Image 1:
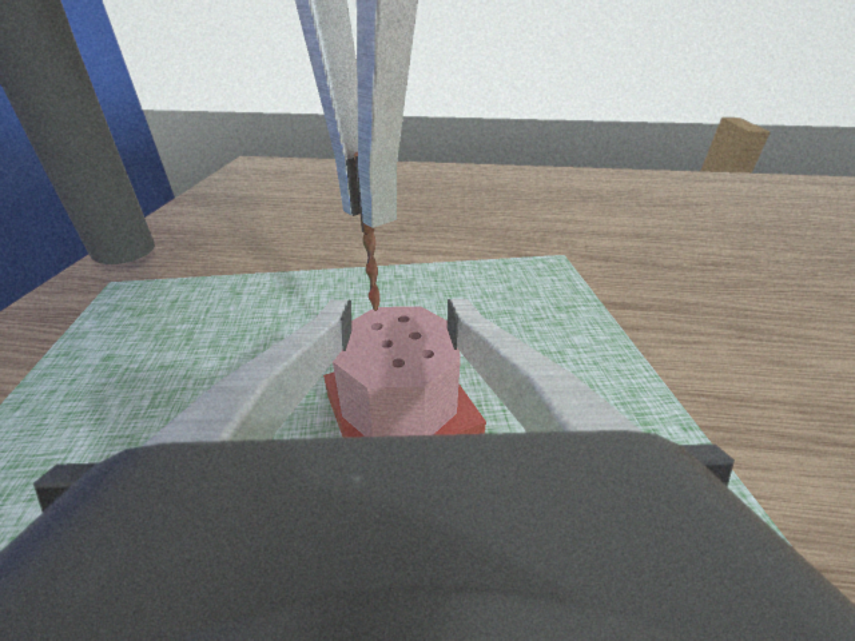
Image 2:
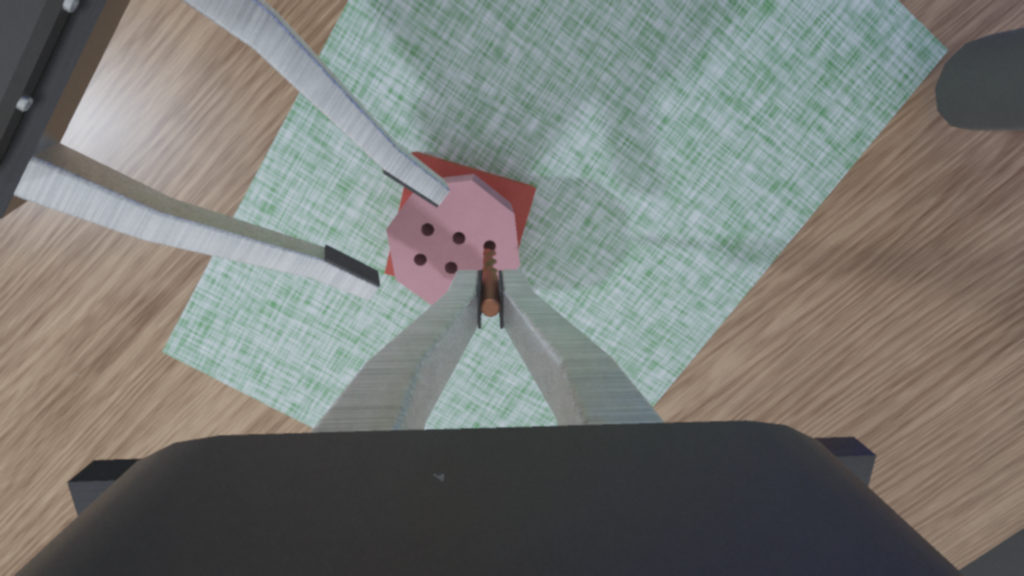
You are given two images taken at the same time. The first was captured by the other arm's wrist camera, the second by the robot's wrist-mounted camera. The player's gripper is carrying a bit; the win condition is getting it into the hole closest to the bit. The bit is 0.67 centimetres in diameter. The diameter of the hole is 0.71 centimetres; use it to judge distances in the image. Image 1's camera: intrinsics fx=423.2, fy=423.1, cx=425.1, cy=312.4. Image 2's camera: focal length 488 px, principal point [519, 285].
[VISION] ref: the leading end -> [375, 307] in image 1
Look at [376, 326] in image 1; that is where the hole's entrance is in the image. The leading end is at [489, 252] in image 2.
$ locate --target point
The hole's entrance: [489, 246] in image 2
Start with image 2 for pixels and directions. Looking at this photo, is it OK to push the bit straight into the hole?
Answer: Yes. It's lined up and straight, so push it straight in.
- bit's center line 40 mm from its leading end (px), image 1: [369, 243]
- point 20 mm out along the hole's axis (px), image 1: [374, 298]
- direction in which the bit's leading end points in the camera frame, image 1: [0.00, 0.80, 0.60]
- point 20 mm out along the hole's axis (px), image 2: [489, 255]
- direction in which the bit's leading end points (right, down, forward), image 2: [-0.06, -0.29, 0.95]
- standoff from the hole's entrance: 13.7 mm
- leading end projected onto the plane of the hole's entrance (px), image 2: [489, 246]
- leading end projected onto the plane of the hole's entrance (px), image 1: [376, 326]
